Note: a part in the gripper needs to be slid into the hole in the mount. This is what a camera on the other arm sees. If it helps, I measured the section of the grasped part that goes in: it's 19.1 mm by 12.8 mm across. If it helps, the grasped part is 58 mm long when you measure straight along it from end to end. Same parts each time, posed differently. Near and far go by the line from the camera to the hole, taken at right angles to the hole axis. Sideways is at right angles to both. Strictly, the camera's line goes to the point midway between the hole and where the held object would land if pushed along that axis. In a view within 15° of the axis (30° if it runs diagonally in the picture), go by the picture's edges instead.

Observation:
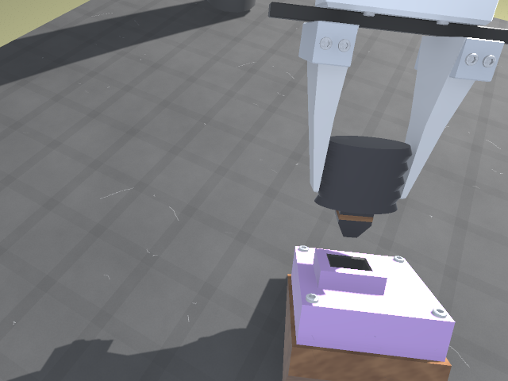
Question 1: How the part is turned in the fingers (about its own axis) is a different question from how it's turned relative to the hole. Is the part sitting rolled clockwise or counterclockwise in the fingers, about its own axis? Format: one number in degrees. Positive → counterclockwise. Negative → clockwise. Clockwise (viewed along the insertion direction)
-4

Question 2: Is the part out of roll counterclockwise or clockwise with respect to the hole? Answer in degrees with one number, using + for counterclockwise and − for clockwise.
2

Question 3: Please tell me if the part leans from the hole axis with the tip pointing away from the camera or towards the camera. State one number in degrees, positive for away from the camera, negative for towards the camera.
11

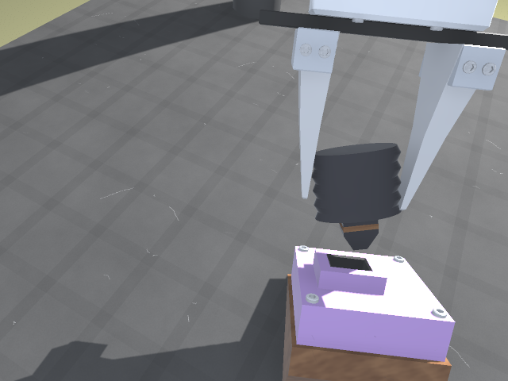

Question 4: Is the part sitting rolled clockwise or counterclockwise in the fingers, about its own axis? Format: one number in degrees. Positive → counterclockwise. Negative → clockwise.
2

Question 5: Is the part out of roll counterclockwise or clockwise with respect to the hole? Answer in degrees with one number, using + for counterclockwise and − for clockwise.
1

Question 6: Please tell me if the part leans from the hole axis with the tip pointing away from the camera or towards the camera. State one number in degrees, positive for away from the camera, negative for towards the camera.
7

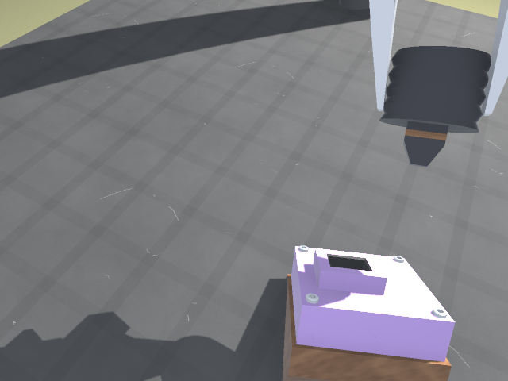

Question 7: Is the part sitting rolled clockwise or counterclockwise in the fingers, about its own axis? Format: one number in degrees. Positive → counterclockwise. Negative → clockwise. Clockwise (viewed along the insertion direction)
1

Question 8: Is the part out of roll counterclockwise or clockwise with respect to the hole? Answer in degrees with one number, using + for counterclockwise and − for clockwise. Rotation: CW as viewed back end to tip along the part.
-19

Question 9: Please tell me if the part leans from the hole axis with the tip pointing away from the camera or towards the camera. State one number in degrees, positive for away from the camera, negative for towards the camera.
-13

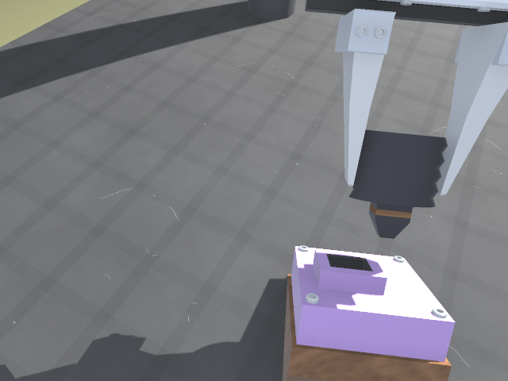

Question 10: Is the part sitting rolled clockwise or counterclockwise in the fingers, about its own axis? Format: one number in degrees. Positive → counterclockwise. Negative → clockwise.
0

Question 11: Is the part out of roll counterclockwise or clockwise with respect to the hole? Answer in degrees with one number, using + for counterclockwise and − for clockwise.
0

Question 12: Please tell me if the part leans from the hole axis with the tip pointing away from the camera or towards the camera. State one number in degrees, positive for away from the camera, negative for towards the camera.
-3

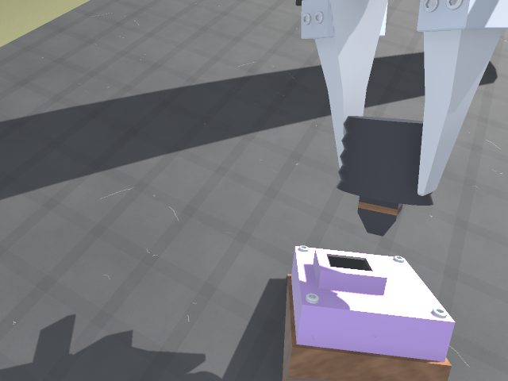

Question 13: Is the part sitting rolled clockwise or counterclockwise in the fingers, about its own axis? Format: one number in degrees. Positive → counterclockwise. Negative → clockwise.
22

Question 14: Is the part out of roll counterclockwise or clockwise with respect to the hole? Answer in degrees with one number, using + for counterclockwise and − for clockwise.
-29

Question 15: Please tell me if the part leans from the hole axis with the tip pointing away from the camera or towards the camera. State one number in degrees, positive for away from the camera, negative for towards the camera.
2

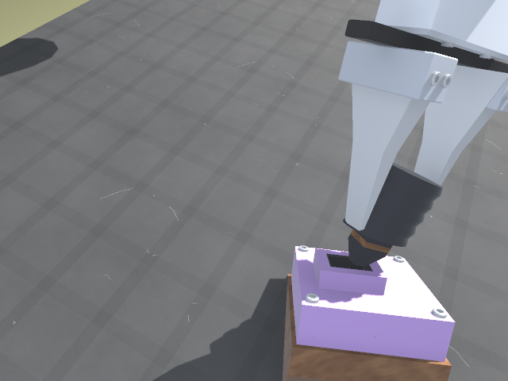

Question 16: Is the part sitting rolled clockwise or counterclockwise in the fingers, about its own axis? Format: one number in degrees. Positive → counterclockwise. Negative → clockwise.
-14

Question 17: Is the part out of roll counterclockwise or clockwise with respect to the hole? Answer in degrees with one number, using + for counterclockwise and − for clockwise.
26

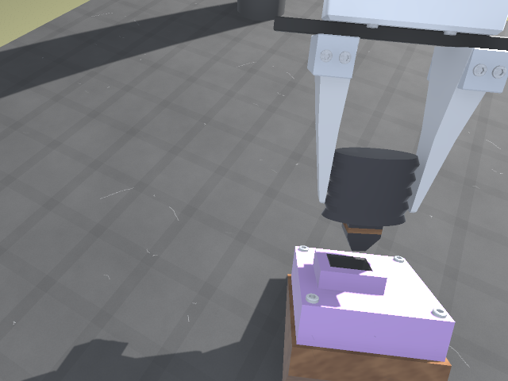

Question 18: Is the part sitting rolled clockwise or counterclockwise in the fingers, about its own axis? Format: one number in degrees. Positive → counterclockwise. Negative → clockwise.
5

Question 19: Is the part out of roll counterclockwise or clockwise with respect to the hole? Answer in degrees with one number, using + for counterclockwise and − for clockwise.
5

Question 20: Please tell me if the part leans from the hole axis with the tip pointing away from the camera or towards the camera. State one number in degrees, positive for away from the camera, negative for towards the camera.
8

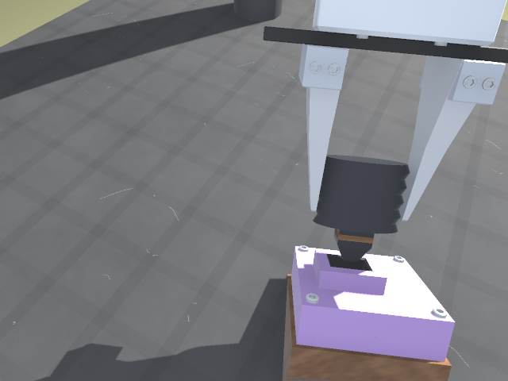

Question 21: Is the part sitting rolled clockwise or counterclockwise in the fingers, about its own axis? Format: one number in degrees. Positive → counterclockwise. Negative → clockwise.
0

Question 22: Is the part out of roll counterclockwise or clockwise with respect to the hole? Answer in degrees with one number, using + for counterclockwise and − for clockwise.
0

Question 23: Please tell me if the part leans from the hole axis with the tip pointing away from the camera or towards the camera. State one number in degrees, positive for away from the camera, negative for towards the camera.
0
